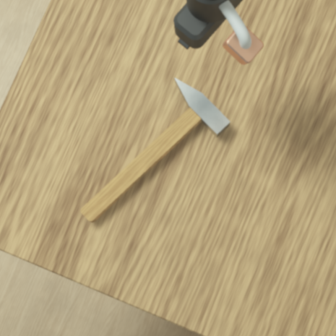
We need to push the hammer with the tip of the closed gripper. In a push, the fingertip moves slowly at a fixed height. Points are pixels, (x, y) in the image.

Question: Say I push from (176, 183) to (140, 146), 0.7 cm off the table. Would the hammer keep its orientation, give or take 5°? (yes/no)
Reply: no
